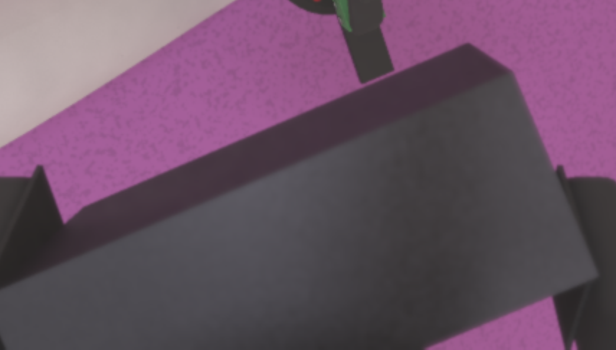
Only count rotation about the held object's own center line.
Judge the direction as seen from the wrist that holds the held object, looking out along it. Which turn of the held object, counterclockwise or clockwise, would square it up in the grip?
clockwise

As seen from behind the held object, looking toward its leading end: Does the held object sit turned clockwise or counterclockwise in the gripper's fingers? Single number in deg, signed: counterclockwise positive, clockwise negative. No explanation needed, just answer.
23

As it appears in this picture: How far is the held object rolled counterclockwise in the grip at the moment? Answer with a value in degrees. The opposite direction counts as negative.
23

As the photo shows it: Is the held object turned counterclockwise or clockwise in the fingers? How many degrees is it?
counterclockwise, 23 degrees
